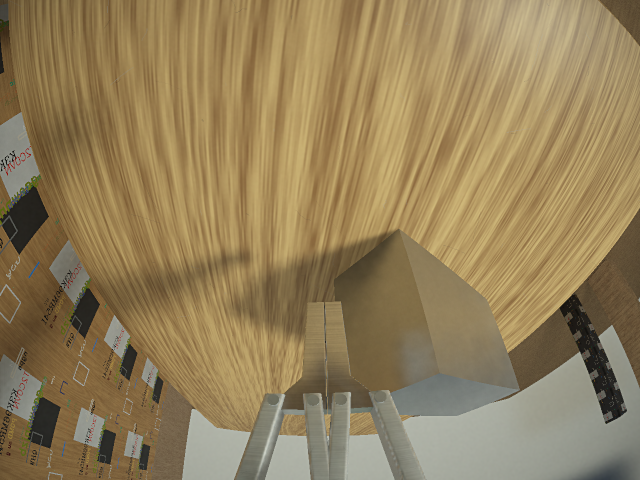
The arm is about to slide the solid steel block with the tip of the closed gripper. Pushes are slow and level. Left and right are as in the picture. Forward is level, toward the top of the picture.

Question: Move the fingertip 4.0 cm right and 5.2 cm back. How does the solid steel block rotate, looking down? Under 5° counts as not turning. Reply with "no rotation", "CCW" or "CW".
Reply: CCW

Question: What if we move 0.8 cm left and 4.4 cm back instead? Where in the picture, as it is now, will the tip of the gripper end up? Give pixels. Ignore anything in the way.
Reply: (310, 347)

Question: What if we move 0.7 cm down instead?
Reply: (324, 295)

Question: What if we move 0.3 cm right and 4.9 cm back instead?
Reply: (328, 350)

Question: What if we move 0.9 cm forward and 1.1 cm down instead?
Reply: (324, 278)

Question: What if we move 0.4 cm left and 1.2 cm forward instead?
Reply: (316, 293)

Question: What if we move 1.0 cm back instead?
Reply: (324, 318)

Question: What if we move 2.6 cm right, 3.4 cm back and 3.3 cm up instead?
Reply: (373, 391)

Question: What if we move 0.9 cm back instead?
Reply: (324, 317)
